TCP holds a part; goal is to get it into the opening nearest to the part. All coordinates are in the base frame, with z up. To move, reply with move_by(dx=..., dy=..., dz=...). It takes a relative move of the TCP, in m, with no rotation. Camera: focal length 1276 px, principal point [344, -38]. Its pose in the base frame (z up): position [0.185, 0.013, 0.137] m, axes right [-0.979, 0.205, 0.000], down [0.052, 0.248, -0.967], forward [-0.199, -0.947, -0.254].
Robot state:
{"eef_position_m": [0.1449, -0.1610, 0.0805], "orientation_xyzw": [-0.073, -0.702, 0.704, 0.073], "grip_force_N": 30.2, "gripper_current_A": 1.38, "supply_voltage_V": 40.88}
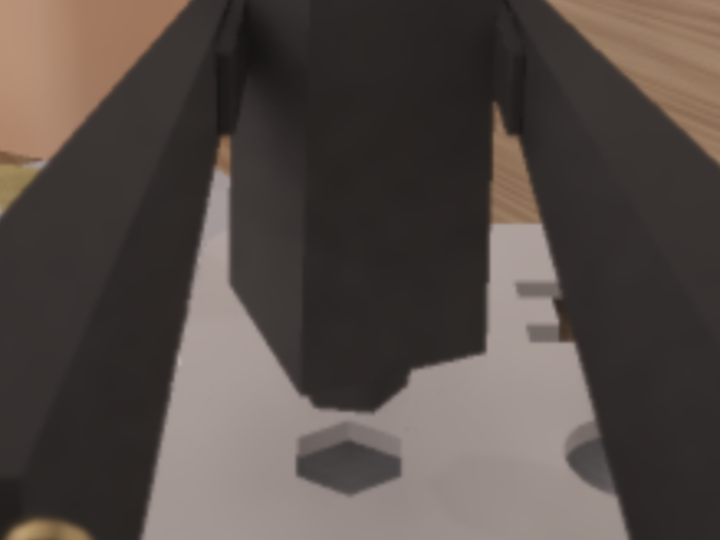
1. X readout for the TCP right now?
0.1449 m
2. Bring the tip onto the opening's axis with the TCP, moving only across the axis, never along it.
move_by(dx=0.0007, dy=0.0029, dz=0.0000)
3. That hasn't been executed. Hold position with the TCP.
move_by(dx=0.0000, dy=0.0000, dz=0.0000)
